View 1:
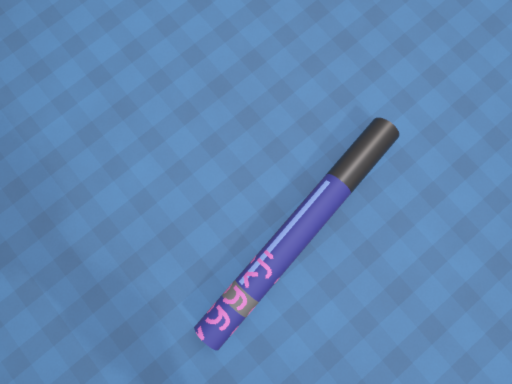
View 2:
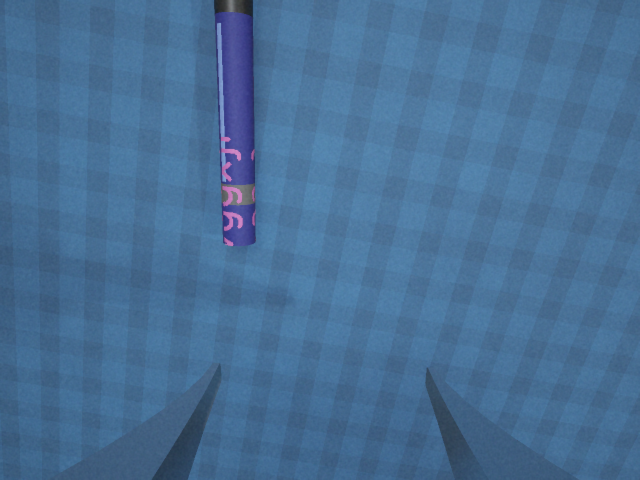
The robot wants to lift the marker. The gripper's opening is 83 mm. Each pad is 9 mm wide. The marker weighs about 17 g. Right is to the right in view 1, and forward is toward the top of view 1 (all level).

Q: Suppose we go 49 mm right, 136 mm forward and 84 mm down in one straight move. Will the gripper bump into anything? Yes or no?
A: Yes
